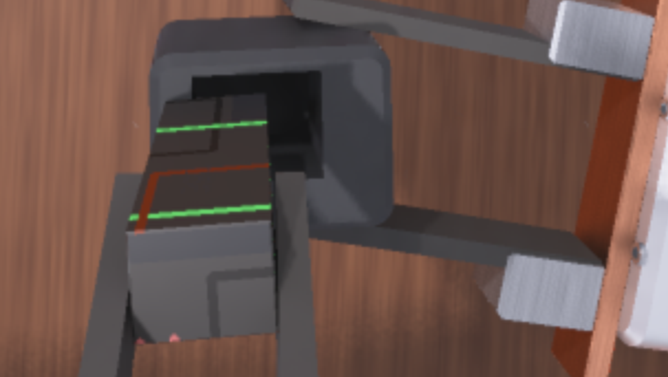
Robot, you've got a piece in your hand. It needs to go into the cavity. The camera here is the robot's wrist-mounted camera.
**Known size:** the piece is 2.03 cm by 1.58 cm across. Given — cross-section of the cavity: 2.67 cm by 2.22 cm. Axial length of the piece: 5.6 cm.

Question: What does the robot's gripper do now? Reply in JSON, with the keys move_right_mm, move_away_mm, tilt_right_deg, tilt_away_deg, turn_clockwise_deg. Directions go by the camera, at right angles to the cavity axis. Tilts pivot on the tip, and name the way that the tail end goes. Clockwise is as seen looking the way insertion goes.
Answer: {"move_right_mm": 8.2, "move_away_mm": -0.3, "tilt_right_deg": 3, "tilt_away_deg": 0, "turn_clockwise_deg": 3}
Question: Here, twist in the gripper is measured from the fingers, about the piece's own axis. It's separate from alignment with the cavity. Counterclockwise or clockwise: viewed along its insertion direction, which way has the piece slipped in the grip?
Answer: It has slipped counterclockwise in the grip.
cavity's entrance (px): [257, 127]
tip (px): [218, 135]
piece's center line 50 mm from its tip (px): [204, 262]
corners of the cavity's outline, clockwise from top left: [191, 76], [321, 70], [323, 178], [193, 185]
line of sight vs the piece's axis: 20 degrees
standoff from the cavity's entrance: 1 mm
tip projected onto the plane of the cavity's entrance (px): [218, 134]
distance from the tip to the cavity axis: 8 mm
